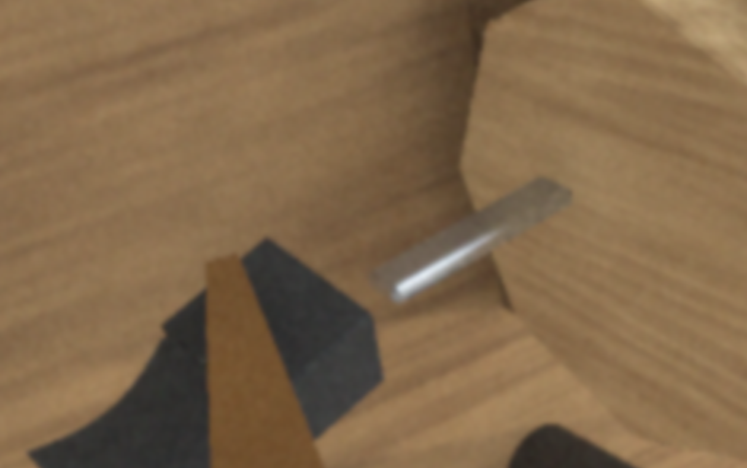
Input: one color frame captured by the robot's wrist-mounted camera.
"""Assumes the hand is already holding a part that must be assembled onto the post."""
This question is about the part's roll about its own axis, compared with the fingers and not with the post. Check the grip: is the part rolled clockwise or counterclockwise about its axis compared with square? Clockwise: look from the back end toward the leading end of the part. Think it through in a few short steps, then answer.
Across its leading end, its midline runs from (275, 269) to (380, 349)
Square in the fingers, that would run from (280, 283) to (376, 336)
So it's rolled about 15° clockwise
So: Clockwise
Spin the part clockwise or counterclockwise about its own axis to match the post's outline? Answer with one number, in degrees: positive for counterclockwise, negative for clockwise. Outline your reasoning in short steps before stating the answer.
Across its leading end, its midline runs from (275, 269) to (380, 349)
Matched to the post, that would run from (280, 283) to (376, 335)
So it's rolled about 15° clockwise
So: +15
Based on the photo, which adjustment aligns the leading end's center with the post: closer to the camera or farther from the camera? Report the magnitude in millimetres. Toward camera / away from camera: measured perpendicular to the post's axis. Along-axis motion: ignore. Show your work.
Leading end at (326, 308), post at (380, 289)
Gap along the axis ≈ 24.9 mm
Pushed straight on, it lands at (470, 226)
Its miss has a component of 108.2 px closer to the camera
Scale that way ≈ 2.95 px/mm
Offset = 108.2 / 2.95 = 36.7 mm
So: Farther, 36.7 mm
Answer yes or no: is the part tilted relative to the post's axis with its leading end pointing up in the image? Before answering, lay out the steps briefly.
Leading end at (326, 308)
30 mm back along its center line: (161, 450)
If it were straight, that would be at (138, 415)
The difference has a component of 41.9 px down in the image
At about 7.62 px/mm, that's 41.9 / 7.62 = 5.5 mm
Its back end leans asin(5.5 / 30) = 11° that way, so its leading end points up in the image
So: Yes
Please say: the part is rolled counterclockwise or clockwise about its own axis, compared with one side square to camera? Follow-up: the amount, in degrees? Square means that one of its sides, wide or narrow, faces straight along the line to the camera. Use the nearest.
Counterclockwise, 33°
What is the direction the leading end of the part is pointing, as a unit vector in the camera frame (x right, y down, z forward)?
[0.75, -0.64, 0.18]
